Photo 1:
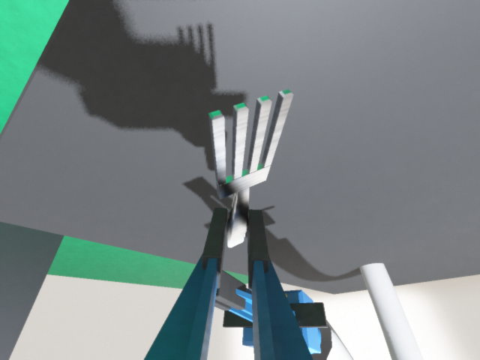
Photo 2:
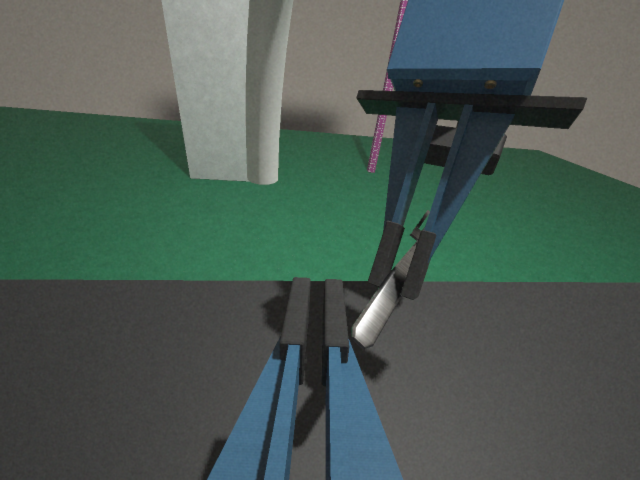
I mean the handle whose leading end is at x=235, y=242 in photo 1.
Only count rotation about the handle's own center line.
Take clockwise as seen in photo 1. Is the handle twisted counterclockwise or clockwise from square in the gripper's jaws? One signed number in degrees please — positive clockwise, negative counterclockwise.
-29
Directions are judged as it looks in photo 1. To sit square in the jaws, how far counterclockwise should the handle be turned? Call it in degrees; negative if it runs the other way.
-29
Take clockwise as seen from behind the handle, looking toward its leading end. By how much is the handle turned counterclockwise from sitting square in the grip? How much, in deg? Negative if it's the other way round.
29
